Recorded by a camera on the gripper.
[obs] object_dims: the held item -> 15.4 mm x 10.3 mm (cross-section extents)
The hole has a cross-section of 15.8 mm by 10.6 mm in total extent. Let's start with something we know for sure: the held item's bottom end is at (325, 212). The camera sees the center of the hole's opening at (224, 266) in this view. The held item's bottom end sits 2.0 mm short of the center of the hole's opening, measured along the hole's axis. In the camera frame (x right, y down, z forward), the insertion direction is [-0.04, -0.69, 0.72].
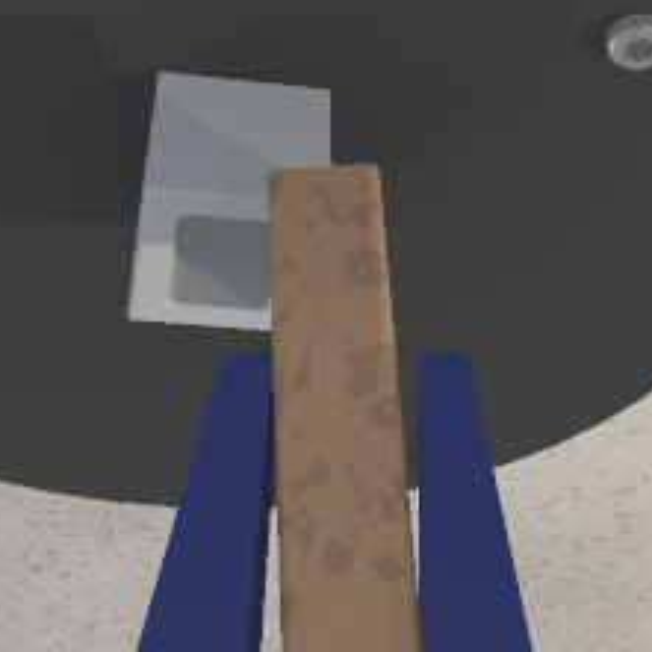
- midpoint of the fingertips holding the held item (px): (347, 376)
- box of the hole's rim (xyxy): [164, 215, 288, 313]
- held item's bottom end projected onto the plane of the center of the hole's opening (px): (325, 195)
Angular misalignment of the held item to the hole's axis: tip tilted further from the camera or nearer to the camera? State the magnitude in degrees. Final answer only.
3.4 degrees nearer
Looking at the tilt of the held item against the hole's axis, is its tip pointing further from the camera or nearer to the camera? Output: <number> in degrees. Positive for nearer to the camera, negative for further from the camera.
3.4
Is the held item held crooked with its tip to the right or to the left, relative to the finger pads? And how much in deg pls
5.2 degrees left
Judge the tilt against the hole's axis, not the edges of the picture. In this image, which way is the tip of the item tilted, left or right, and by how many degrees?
Left, 3.2 degrees
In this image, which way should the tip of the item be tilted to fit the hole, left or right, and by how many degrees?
Right, 3.2 degrees
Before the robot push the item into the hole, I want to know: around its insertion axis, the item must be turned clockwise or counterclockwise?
Clockwise
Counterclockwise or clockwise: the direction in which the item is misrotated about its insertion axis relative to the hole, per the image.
counterclockwise
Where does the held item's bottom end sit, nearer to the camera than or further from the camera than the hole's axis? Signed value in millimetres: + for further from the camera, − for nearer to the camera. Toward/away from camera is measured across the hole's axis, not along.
-12.2
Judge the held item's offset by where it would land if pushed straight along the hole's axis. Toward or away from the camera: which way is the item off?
Toward the camera
